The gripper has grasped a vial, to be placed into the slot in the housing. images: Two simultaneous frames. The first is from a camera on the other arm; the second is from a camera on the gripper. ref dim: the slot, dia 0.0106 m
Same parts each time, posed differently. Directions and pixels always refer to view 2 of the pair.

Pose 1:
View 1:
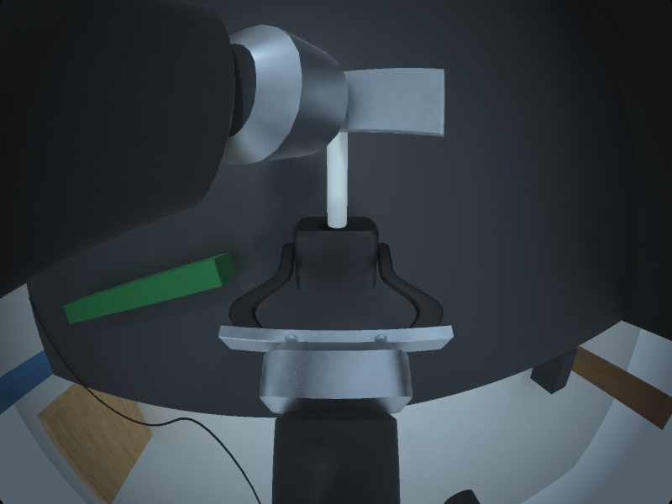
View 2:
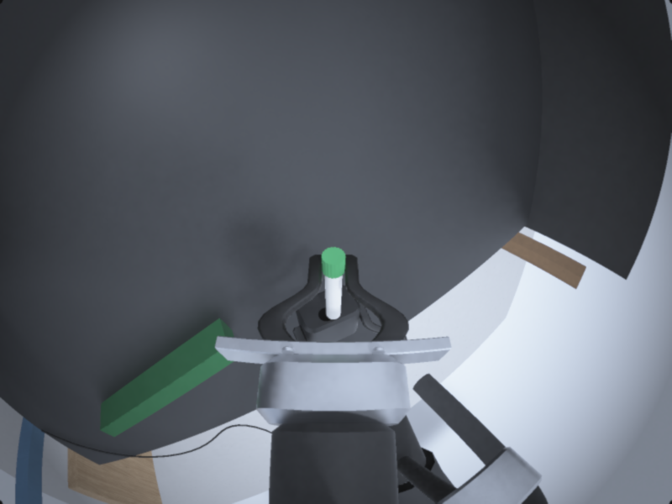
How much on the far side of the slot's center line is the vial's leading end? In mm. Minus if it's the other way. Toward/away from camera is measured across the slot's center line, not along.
0
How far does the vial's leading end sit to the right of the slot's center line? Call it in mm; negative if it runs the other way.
5
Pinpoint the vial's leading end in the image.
(333, 313)
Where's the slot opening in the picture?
(326, 314)
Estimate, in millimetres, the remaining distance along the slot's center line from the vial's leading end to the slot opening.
1 mm

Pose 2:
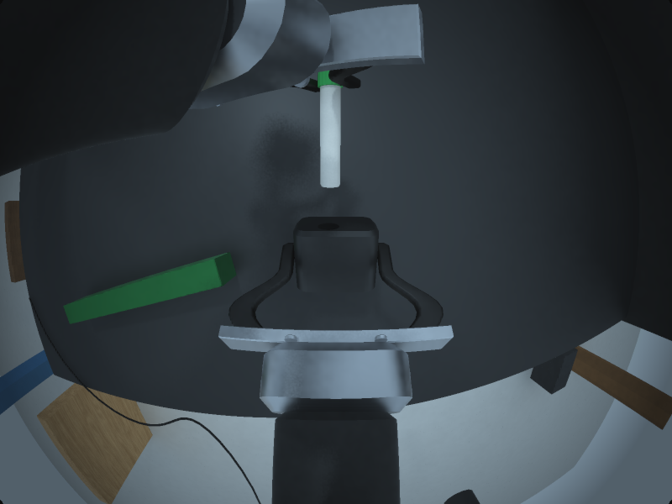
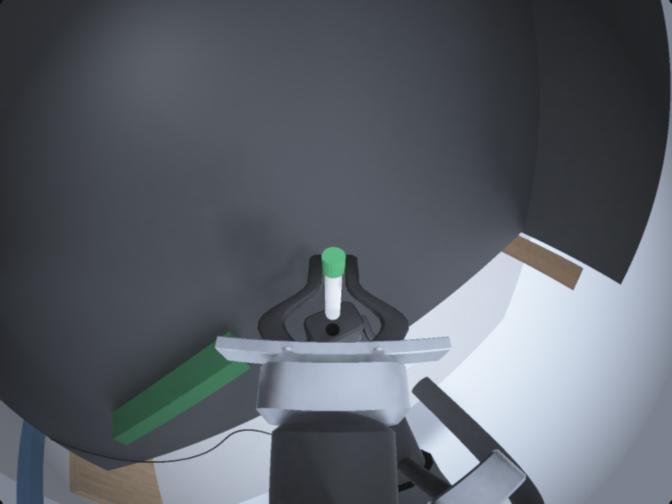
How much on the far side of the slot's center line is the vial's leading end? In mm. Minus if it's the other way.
2
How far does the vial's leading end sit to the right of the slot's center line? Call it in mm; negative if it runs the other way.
0
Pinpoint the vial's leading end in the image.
(332, 314)
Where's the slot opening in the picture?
(332, 329)
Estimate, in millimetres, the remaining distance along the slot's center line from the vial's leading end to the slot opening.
20 mm
